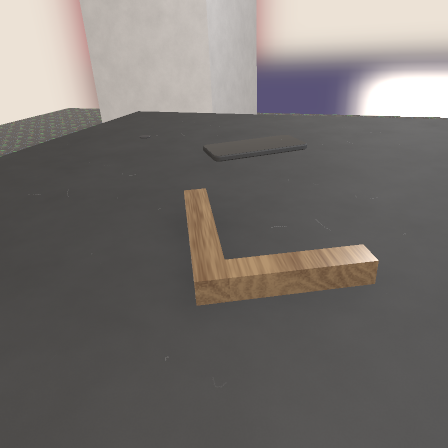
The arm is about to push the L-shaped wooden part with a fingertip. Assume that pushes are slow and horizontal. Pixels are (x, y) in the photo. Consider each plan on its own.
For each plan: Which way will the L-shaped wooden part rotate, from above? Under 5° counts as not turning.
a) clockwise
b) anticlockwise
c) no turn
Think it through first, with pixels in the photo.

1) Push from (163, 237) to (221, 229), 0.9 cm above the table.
Center of mass: (235, 246)
Looking along the push, its line passes 3.4 cm left of the center of mass.
Pushing on the left turns it clockwise.
Answer: a

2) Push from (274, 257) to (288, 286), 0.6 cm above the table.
Center of mass: (235, 246)
Looking along the push, its line passes 2.8 cm left of the center of mass.
Pushing on the left turns it clockwise.
Answer: a

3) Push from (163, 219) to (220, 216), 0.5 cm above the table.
Center of mass: (235, 246)
Looking along the push, its line passes 6.8 cm left of the center of mass.
Pushing on the left turns it clockwise.
Answer: a
